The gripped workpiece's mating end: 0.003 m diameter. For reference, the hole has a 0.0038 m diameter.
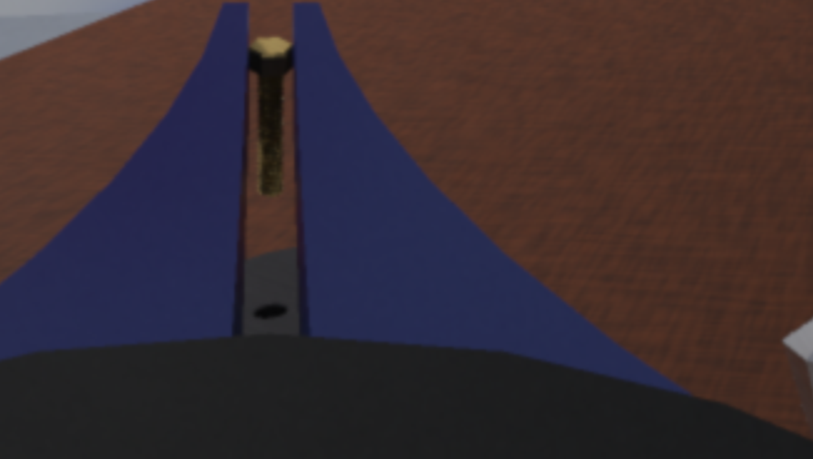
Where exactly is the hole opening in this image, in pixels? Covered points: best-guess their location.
(270, 311)

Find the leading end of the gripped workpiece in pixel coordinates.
(270, 190)

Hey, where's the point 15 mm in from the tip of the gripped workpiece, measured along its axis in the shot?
(270, 69)

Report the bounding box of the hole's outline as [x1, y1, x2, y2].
[253, 304, 287, 318]

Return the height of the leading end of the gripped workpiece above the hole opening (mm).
11.5 mm

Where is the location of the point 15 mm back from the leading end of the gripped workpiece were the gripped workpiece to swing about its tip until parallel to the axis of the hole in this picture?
(253, 61)

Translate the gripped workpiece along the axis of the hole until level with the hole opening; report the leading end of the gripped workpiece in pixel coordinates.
(283, 289)

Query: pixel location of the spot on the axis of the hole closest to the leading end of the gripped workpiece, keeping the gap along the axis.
(257, 208)

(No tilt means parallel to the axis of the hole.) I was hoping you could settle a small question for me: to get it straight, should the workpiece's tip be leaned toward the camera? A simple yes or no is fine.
Yes

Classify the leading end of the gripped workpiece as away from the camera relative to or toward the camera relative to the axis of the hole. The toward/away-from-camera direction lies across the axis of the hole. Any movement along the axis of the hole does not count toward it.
Away

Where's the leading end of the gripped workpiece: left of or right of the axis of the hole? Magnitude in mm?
Right, 1.8 mm

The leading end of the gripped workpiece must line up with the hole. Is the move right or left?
Left

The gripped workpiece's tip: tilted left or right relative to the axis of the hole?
Left

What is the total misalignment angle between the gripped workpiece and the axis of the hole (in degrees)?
15°
